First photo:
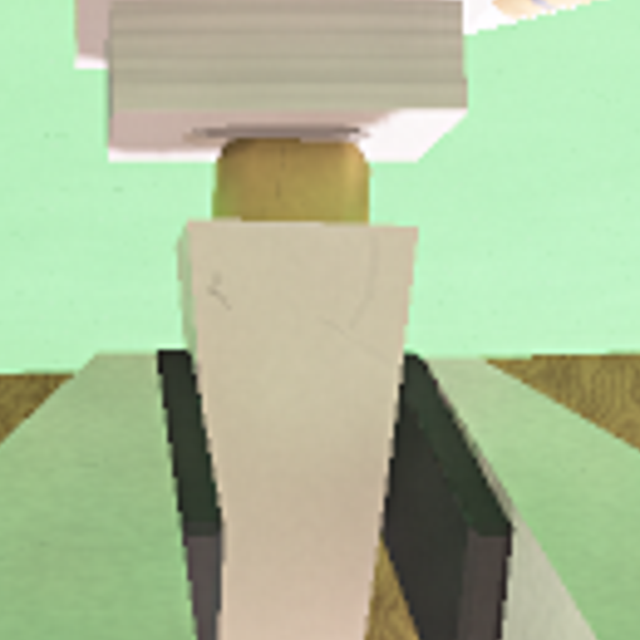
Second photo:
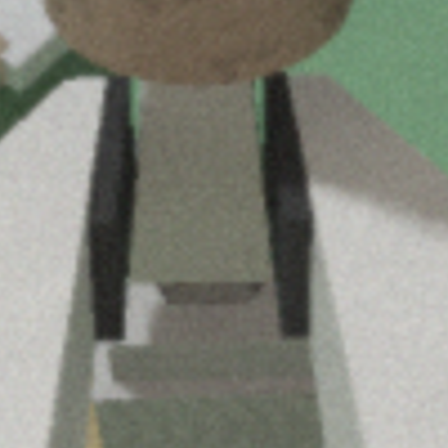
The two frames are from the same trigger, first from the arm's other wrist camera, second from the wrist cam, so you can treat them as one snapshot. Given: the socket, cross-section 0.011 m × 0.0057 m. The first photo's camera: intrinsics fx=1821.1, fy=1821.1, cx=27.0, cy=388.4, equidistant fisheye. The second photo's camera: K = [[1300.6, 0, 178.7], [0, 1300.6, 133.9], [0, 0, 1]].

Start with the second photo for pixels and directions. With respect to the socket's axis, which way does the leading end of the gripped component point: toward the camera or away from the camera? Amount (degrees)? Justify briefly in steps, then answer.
If it were straight, the gripped component would be seen about 36° from end-on
It's seen about 37° from end-on
Its back end leans 37 - 36 = 1° away from the camera, so its leading end points toward the camera
Answer: toward, 1°
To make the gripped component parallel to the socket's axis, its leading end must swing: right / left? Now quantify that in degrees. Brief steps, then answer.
Leading end at (199, 267)
30 mm back along its center line: (198, 59)
If it were straight, that would be at (185, 62)
The difference has a component of 13.3 px right
At about 11.48 px/mm, that's 13.3 / 11.48 = 1.2 mm
Its back end leans asin(1.2 / 30) = 2° that way, so its leading end points left
Answer: right, 2°
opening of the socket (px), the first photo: (277, 136)
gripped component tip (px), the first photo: (292, 144)
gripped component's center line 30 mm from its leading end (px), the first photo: (283, 621)
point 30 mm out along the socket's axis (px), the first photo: (287, 617)
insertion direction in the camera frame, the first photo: [-0.01, -1.00, 0.06]
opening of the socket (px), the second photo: (209, 277)
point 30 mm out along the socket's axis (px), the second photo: (197, 73)
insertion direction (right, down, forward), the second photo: [0.05, 0.67, 0.74]
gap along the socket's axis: 0.3 mm
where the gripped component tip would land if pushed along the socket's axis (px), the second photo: (199, 269)
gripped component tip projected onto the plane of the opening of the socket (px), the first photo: (292, 139)
